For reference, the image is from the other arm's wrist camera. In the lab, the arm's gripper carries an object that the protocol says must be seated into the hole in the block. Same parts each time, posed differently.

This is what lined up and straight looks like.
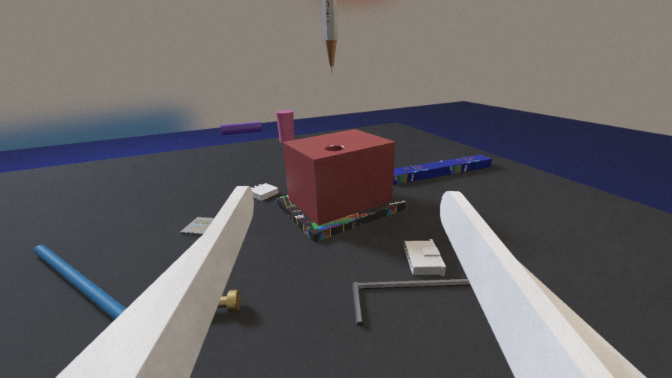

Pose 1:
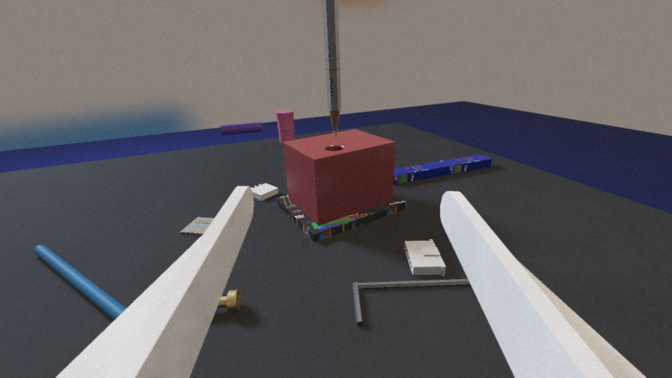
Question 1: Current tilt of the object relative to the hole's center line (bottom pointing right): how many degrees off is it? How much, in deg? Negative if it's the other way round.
1

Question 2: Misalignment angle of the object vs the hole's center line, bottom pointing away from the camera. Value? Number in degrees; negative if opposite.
11

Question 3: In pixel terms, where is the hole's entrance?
(334, 148)

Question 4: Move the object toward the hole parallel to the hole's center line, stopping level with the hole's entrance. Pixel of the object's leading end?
(336, 150)

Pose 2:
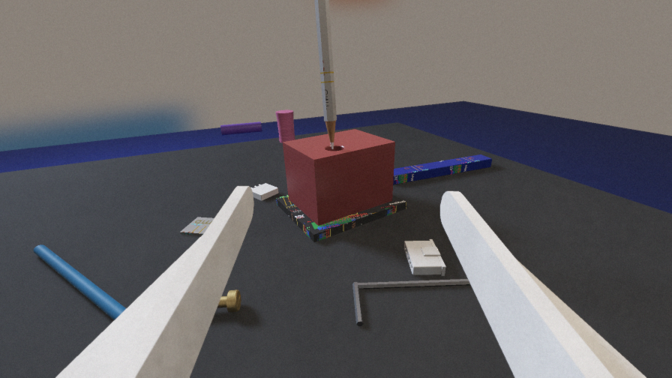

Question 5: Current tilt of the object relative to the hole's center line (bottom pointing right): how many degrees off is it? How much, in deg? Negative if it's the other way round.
2

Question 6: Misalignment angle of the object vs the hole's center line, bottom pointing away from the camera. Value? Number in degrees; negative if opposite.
-5

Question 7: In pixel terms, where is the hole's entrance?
(334, 148)

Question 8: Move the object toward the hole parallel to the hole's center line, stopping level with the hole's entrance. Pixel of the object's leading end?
(332, 149)

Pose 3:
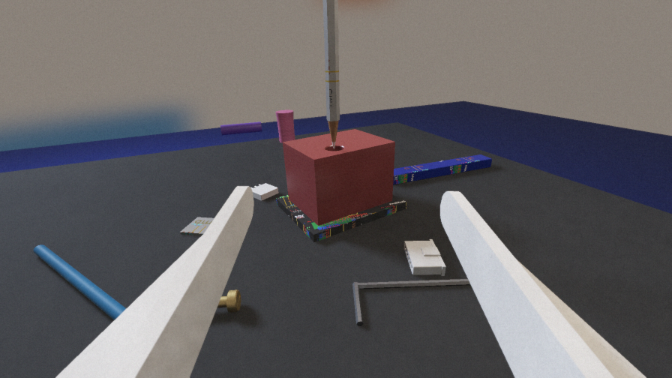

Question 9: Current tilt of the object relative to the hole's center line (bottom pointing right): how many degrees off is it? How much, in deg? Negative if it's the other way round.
-1

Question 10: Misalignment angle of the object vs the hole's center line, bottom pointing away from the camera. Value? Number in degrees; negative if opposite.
1

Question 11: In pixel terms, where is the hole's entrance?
(334, 148)

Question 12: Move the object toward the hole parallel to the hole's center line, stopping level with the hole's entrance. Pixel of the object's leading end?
(334, 150)

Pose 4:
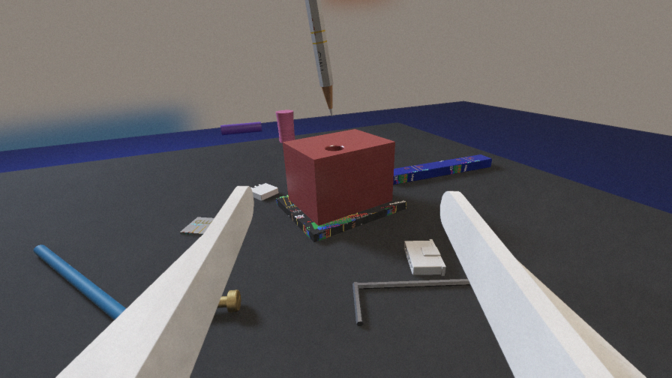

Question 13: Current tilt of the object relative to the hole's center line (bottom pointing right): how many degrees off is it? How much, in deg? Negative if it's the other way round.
7

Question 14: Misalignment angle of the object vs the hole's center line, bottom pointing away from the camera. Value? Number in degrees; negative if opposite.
6

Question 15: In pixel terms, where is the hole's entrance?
(334, 148)

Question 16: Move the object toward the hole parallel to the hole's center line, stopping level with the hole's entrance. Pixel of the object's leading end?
(333, 150)

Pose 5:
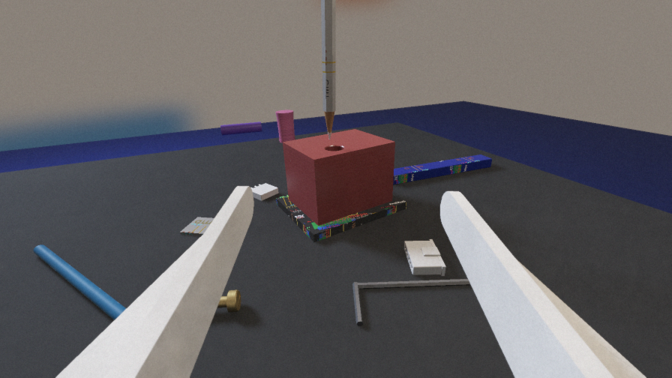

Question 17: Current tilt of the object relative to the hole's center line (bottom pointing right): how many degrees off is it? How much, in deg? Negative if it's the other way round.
-2

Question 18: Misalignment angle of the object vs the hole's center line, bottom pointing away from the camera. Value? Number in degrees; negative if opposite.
1

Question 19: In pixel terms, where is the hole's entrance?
(334, 148)

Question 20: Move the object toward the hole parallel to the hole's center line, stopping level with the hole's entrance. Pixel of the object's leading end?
(330, 147)

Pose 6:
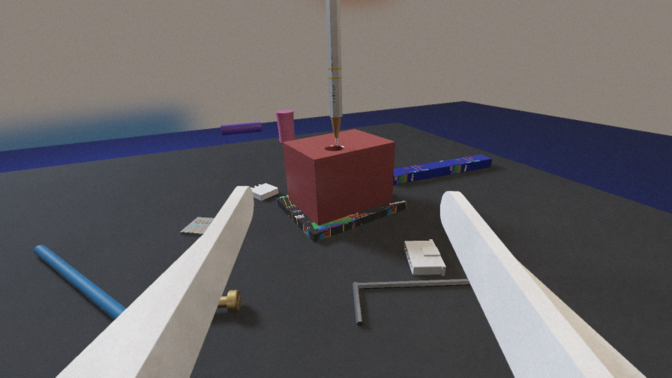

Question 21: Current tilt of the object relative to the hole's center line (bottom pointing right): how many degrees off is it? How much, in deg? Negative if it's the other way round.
0

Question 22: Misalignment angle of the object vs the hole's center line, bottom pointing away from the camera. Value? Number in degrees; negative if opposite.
-3

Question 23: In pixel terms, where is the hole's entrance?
(334, 148)

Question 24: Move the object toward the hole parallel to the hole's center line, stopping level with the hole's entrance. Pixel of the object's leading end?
(336, 147)

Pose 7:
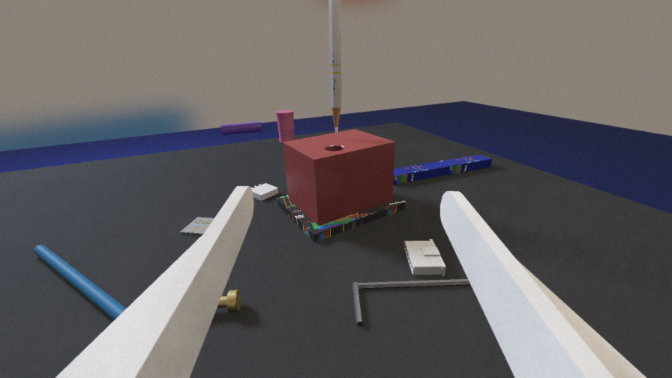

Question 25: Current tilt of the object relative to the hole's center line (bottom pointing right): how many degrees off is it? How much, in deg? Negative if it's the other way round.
-1

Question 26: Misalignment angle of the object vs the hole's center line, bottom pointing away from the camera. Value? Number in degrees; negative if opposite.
-10

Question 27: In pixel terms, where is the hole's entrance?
(334, 148)

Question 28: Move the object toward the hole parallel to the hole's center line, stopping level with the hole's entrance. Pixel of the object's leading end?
(336, 138)
